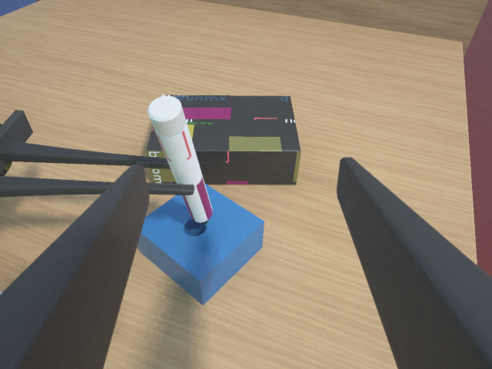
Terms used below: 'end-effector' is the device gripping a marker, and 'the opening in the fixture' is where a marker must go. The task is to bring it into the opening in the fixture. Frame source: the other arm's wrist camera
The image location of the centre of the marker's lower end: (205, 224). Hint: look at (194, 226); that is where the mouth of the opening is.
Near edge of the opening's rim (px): (195, 235)
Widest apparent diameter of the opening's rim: 23 px
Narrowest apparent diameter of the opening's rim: 17 px
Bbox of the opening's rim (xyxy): [183, 217, 206, 235]
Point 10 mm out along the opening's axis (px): (193, 216)
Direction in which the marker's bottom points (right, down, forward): [0.06, 0.52, 0.85]
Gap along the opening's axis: 2 mm
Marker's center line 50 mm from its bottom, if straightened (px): (200, 170)
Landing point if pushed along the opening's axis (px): (205, 226)
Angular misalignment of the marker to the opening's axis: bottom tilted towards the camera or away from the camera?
Away
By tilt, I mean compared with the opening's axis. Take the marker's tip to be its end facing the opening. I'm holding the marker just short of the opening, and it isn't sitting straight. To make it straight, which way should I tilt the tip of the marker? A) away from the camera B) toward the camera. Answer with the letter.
B
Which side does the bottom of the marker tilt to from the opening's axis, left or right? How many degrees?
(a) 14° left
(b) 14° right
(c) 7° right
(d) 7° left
c
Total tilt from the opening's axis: 15°
